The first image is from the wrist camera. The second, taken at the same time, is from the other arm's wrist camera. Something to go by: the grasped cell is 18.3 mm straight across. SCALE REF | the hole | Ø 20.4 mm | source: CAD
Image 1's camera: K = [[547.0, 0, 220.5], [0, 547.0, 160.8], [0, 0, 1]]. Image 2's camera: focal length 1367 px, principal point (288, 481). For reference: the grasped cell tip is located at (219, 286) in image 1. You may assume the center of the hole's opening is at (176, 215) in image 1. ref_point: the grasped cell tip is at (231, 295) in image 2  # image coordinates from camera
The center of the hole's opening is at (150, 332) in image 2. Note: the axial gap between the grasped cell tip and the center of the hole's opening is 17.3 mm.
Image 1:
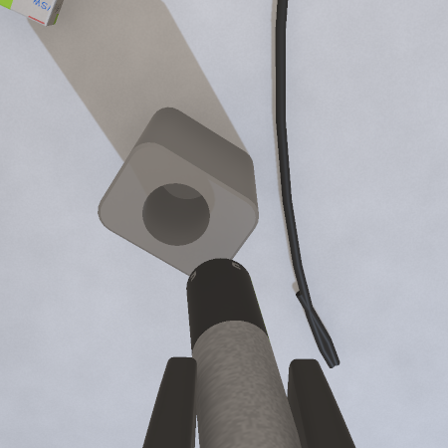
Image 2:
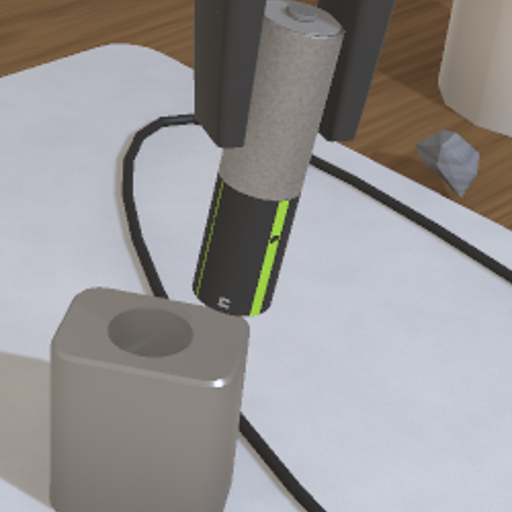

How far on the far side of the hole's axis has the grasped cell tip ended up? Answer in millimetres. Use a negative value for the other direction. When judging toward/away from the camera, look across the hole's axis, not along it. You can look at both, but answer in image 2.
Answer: -8
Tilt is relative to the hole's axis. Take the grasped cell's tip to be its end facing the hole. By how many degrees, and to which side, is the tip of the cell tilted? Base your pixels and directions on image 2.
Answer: 7° to the left
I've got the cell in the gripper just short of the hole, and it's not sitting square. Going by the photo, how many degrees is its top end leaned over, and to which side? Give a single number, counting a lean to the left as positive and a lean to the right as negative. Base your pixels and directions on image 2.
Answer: -7°
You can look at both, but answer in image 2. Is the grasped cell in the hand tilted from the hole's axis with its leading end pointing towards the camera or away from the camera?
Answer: towards
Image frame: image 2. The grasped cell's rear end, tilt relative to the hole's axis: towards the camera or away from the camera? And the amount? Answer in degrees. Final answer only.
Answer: 2° away
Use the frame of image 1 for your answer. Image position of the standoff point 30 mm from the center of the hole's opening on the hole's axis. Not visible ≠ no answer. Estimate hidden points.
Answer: (163, 263)
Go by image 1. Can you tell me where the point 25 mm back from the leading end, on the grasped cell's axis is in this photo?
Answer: (229, 343)
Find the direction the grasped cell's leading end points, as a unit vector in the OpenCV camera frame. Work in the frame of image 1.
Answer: [-0.10, -0.31, 0.94]
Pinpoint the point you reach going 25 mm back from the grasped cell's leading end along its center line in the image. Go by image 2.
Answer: (255, 196)
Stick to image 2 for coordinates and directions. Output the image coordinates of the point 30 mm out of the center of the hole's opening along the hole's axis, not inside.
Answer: (157, 221)
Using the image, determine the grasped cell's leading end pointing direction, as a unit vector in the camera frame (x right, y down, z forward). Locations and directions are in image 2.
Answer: [-0.24, 0.76, 0.60]
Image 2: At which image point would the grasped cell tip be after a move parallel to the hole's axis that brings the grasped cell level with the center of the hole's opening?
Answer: (224, 357)
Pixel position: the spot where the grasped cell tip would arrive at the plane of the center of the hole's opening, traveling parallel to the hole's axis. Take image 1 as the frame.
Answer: (220, 257)
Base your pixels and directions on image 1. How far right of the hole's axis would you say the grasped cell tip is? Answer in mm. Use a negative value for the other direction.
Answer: +15
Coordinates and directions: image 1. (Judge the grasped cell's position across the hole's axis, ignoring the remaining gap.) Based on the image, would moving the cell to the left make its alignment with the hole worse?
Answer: No
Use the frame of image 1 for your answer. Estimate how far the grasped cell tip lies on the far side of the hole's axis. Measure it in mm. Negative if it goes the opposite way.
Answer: +12
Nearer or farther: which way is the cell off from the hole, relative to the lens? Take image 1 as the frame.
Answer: Farther
